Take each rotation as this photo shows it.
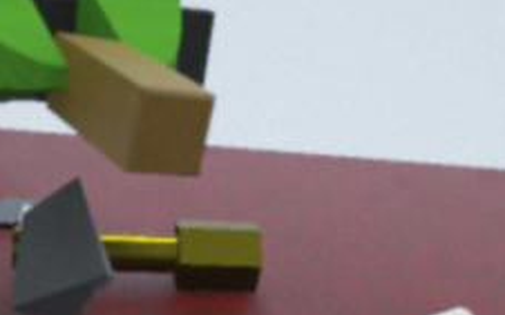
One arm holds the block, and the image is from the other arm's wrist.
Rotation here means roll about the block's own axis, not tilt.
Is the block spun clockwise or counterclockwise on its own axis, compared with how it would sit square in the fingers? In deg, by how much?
Clockwise, 4°
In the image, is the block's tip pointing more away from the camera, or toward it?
Toward
